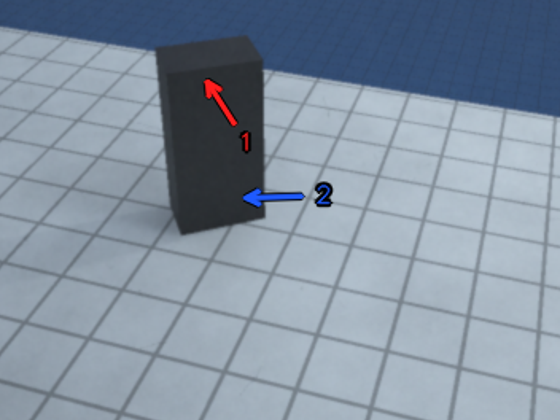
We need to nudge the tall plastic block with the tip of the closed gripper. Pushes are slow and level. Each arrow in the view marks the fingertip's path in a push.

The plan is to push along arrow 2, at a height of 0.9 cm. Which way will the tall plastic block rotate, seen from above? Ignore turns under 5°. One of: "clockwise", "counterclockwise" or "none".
none
